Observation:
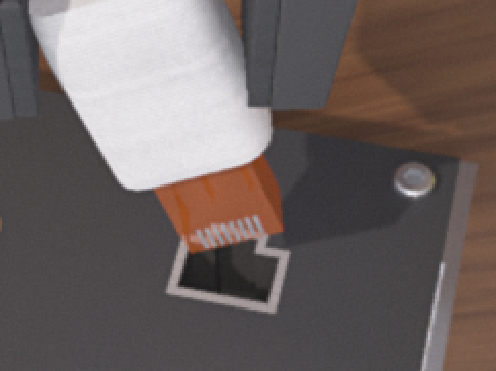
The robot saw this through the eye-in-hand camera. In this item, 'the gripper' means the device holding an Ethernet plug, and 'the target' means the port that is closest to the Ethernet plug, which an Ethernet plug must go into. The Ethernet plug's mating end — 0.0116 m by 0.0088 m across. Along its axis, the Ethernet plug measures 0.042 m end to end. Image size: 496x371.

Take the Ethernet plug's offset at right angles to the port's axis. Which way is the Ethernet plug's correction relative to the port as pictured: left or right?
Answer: Left

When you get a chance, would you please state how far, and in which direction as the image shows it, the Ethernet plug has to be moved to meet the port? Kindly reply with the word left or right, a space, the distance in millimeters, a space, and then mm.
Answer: left 1 mm

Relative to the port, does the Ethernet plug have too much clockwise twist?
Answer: No.

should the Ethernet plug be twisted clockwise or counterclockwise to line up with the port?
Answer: clockwise

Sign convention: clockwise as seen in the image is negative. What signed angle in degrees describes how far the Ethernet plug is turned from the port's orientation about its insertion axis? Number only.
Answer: 16

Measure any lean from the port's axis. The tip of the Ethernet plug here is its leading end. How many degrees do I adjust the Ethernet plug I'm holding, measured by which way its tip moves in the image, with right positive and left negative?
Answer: -16°

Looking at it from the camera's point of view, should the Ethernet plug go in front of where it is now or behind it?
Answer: behind

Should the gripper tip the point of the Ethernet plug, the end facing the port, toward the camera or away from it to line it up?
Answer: Away from it

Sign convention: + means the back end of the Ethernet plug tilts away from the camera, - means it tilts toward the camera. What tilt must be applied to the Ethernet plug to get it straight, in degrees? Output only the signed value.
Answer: -8
